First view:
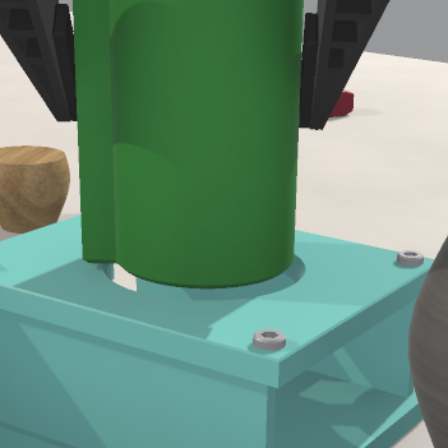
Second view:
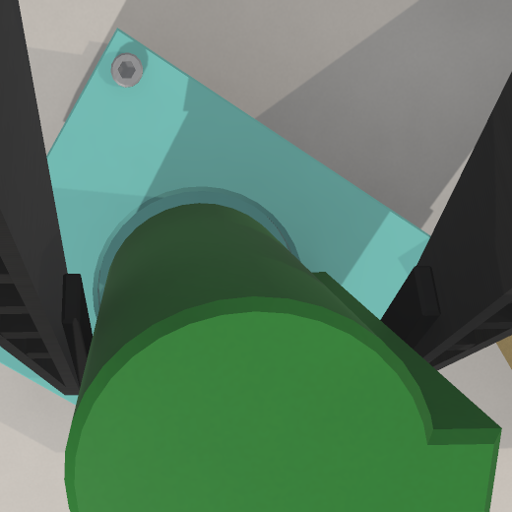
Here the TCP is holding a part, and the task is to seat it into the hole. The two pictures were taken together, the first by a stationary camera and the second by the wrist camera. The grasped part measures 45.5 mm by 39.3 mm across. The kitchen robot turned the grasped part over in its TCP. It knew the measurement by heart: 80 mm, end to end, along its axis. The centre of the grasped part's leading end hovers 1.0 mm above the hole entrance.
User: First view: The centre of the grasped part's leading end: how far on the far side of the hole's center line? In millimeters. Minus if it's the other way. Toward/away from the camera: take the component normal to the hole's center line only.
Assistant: 0

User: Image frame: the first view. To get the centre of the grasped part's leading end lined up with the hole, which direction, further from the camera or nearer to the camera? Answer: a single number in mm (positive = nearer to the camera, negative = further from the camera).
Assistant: 0

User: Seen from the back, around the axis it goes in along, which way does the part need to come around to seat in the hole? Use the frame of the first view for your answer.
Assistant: Clockwise

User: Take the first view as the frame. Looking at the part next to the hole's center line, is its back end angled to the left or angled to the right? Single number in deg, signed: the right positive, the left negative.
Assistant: 0
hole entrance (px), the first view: [204, 265]
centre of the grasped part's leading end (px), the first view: [204, 260]
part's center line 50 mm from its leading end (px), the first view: [205, 25]
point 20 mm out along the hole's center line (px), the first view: [205, 176]
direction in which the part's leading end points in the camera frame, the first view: [-0.04, 0.91, 0.40]
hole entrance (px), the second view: [197, 294]
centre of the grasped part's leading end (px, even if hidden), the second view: [198, 297]
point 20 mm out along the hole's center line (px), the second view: [205, 320]
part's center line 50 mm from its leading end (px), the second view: [222, 381]
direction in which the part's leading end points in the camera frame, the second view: [0.01, -0.32, 0.95]
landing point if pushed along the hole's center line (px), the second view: [198, 296]
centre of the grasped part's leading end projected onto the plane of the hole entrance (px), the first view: [204, 264]
